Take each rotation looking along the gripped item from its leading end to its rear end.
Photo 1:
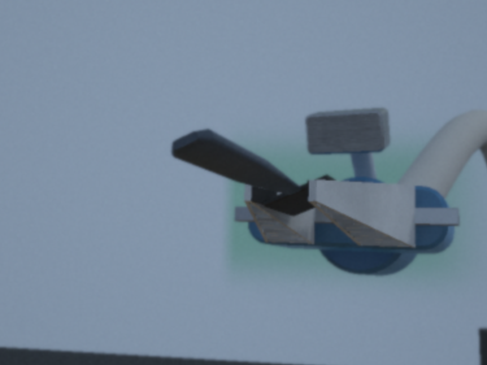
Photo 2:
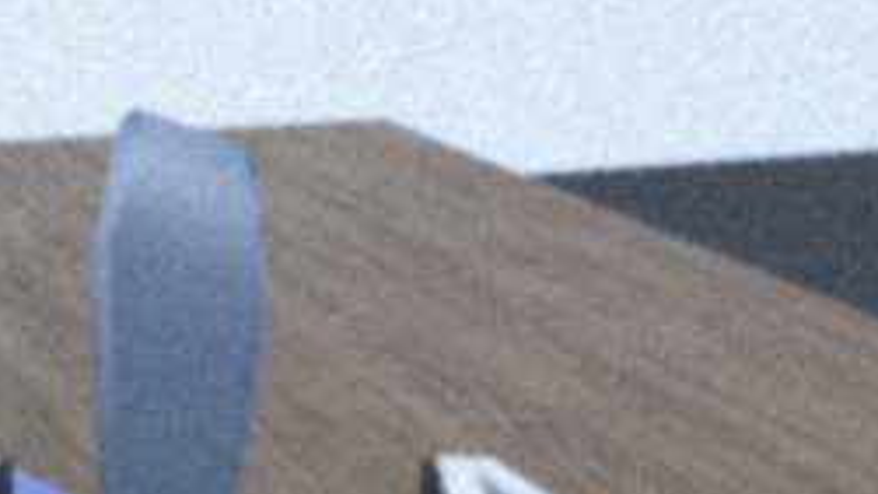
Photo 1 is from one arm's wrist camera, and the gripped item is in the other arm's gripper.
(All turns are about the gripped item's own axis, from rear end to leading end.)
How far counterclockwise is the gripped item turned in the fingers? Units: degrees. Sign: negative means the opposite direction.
+22
